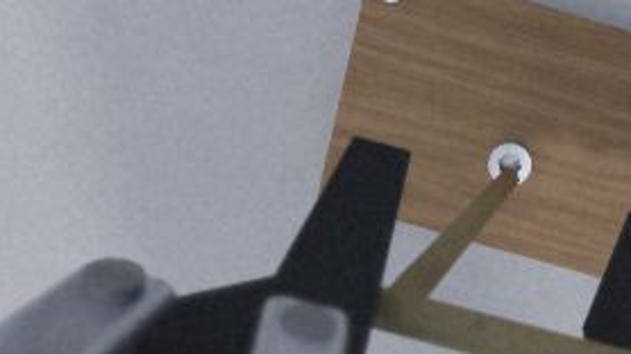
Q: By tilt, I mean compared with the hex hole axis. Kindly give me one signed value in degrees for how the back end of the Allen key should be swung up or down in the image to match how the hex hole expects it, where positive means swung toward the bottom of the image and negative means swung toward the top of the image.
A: +3.0°
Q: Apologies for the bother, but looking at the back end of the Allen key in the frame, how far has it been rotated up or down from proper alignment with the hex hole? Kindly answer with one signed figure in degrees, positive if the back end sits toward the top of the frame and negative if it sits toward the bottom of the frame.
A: +3.0°
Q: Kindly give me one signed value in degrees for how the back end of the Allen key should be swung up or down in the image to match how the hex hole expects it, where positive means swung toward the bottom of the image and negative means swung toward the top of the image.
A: +3.0°
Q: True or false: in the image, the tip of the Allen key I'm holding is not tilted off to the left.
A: True
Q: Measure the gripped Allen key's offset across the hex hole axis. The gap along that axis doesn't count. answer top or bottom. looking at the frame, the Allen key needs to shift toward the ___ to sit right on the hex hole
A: bottom
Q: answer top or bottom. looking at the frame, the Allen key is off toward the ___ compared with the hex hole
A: top
